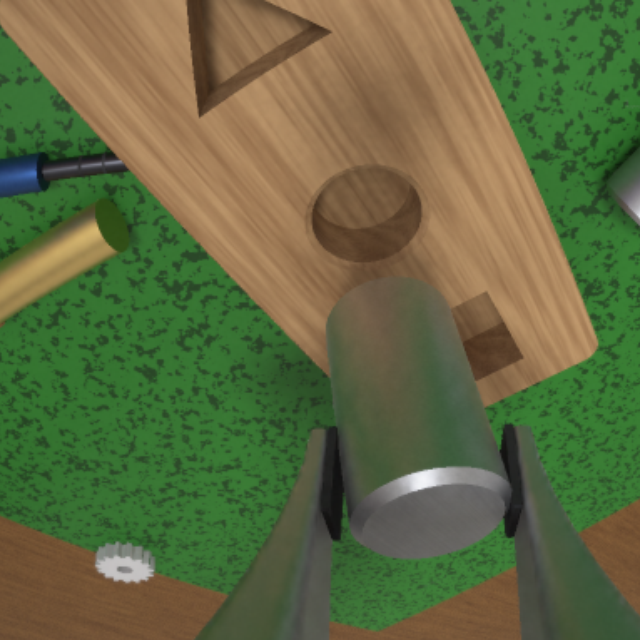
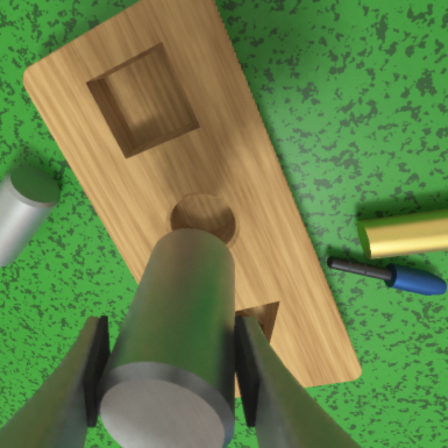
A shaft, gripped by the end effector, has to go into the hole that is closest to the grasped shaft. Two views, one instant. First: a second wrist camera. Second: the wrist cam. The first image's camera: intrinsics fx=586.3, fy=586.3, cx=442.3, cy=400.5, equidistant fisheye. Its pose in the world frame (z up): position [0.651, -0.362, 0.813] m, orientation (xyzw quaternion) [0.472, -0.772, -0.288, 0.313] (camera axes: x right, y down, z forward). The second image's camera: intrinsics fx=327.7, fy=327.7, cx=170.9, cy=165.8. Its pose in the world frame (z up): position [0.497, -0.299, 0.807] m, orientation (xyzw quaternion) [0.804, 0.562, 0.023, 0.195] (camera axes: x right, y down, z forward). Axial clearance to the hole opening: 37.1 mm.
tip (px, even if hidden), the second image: (192, 262)
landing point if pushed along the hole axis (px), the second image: (202, 213)
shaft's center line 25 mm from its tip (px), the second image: (182, 314)
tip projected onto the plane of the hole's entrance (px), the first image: (369, 239)
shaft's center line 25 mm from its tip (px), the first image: (405, 399)
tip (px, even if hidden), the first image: (387, 322)
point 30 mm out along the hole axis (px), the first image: (382, 283)
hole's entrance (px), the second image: (201, 225)
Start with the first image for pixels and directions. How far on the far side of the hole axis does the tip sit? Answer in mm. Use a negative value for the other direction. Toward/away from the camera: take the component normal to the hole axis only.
6
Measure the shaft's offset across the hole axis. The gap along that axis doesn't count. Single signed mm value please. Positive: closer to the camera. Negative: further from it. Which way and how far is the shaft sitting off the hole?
-6
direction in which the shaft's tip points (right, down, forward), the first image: [-0.21, -0.74, 0.64]
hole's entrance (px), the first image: (368, 220)
